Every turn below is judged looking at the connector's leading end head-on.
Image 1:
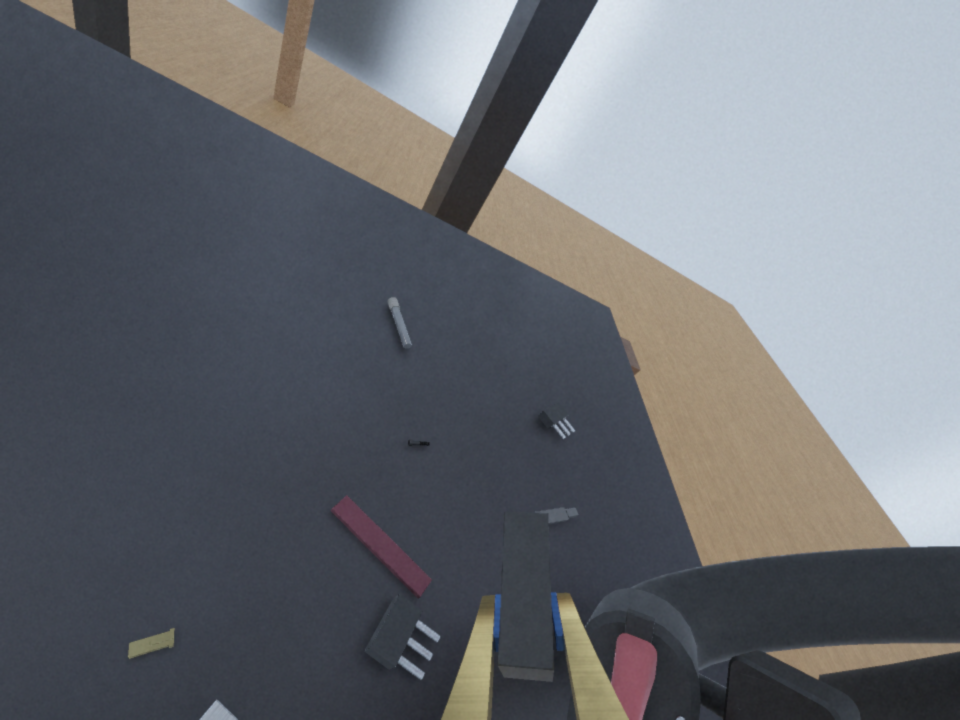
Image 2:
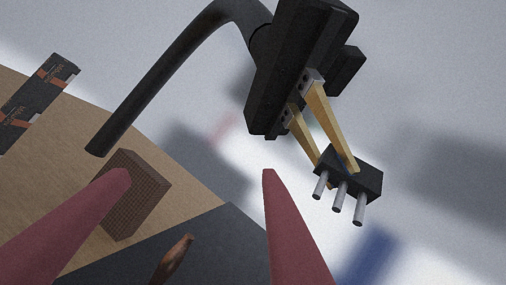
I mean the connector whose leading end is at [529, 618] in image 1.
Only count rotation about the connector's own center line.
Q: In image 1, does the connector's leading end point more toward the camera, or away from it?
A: away
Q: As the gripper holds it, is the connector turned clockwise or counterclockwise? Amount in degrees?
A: counterclockwise, 5°
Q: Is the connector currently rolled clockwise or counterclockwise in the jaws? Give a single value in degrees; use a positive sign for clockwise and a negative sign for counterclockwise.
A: -5
